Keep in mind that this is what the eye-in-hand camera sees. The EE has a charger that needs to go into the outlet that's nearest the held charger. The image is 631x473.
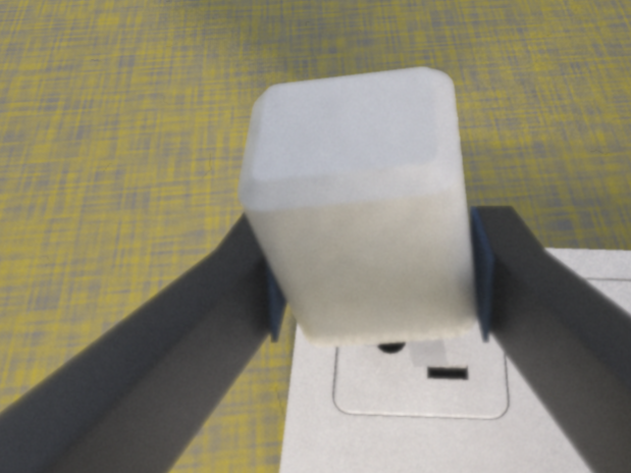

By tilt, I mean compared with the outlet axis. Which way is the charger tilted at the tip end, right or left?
Right
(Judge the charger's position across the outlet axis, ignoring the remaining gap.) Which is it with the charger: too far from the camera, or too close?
Too close to the camera, 0.7 mm.
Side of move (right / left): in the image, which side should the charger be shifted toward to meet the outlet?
Right
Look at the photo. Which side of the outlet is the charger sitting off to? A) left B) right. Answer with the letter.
A
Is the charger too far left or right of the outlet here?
left
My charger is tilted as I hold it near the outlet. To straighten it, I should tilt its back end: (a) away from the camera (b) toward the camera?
b
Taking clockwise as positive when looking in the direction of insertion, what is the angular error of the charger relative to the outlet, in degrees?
-2°
